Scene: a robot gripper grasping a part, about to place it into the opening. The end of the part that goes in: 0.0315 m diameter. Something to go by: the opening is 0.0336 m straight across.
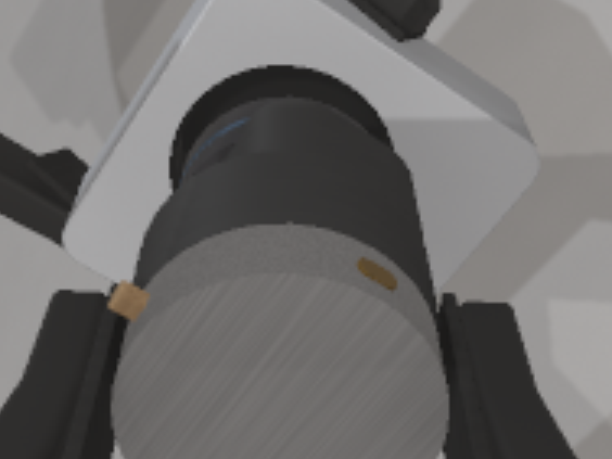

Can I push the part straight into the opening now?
Yes. It's lined up and straight, so slide it straight in.
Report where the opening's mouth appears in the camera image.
(282, 173)
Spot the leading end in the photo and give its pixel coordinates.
(285, 191)
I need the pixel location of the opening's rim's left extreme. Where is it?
(175, 170)
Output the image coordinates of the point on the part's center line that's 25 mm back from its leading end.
(283, 275)
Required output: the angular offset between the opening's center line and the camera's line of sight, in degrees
25 degrees
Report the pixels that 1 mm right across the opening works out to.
6.4
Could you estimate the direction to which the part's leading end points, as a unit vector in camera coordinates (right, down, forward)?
[-0.01, -0.53, 0.85]
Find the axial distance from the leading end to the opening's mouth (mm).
7 mm
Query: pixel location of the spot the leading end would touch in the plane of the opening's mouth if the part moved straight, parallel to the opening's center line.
(286, 170)
